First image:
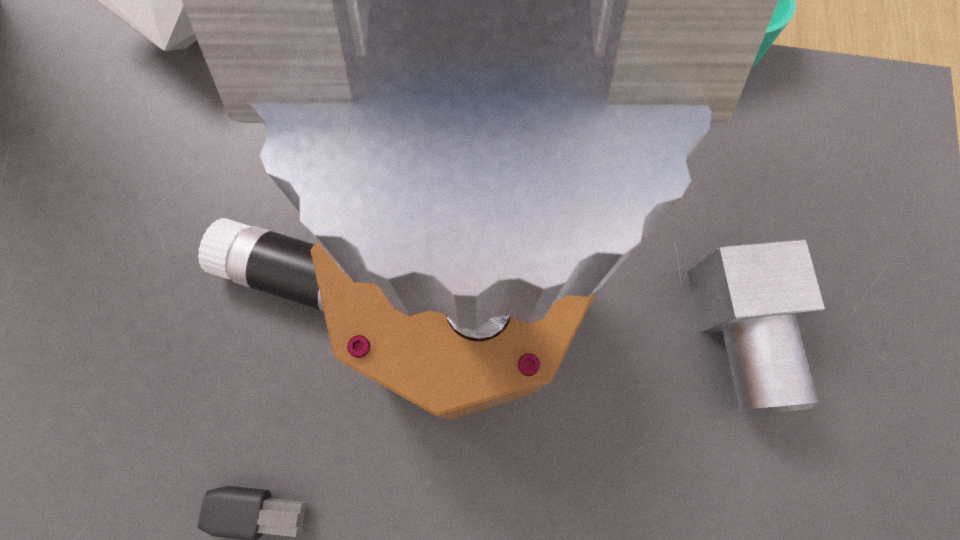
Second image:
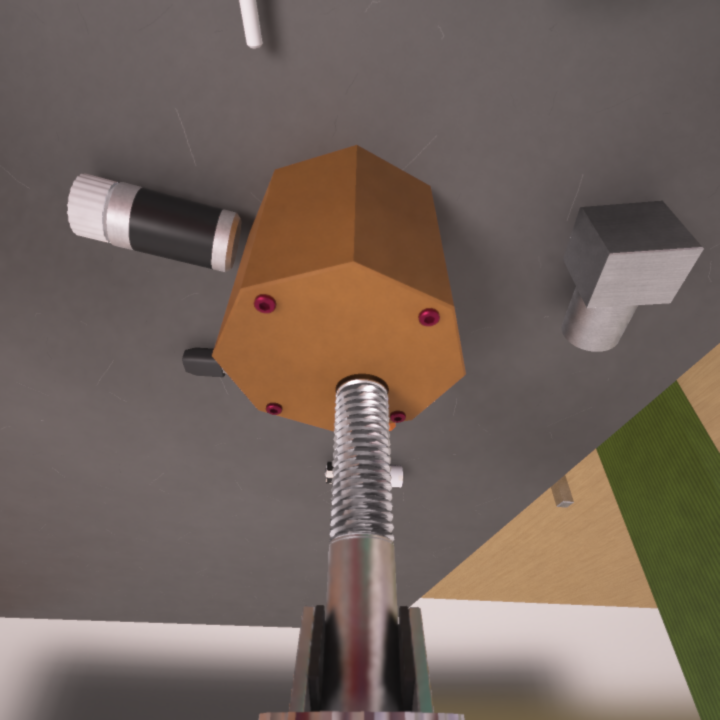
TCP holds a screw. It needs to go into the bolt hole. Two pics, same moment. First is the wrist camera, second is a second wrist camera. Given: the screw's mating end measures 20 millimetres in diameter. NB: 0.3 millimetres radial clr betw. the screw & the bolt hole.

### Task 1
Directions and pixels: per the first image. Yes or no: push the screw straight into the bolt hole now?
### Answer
Yes. It's lined up and straight, so slide it straight in.
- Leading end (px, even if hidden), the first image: [478, 306]
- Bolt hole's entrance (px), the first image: [478, 307]
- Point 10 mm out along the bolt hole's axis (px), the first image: [478, 300]
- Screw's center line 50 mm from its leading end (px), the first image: [479, 255]
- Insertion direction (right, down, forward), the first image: [0.00, 0.28, 0.96]
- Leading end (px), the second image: [361, 393]
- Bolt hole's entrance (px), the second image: [362, 390]
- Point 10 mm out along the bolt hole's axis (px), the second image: [361, 412]
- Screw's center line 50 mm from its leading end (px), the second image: [361, 525]
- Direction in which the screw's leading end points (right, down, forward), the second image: [0.00, -0.76, 0.65]
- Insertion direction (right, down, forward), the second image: [0.01, -0.76, 0.65]
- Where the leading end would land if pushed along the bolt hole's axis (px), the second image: [362, 390]
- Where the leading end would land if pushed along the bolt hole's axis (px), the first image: [478, 307]
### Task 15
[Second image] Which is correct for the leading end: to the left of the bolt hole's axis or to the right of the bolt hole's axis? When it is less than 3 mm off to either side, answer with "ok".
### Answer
ok
